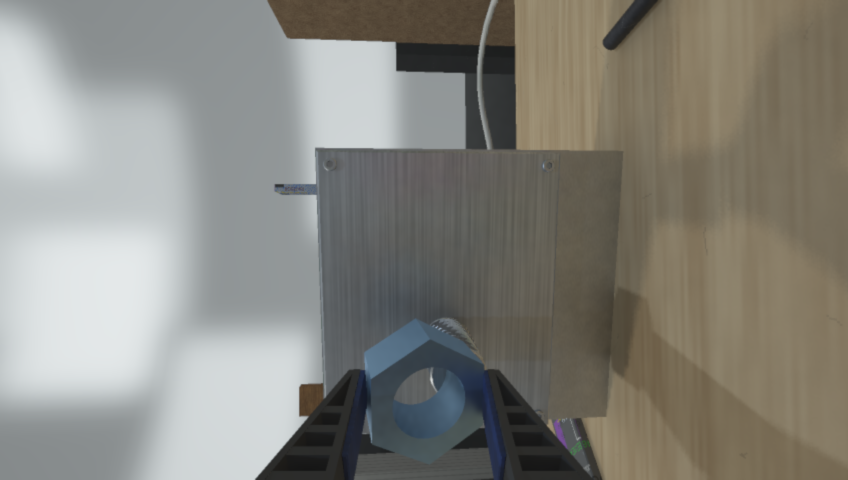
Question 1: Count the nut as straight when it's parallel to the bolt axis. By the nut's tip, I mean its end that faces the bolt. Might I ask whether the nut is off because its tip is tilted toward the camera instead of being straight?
Yes
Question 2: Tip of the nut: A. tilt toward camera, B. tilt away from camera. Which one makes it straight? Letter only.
B
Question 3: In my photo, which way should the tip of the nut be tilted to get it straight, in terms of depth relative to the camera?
Away from the camera
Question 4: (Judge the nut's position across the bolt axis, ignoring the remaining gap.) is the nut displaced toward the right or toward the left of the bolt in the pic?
toward the left
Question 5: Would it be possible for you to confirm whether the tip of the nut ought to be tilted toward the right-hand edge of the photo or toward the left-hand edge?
It ought to be tilted toward the right-hand edge.
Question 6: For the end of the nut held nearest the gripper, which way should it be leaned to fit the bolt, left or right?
left
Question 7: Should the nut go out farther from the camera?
Yes
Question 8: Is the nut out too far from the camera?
No
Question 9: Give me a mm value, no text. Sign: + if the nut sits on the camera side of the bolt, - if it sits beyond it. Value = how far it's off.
6.3
